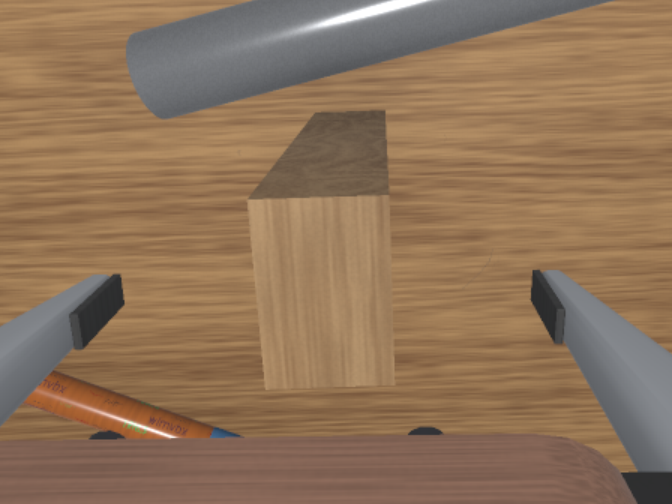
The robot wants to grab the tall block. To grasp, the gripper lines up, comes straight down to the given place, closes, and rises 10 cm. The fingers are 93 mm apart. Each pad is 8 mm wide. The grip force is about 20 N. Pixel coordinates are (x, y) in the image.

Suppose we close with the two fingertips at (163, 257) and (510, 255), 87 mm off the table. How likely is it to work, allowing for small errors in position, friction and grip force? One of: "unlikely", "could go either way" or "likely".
likely
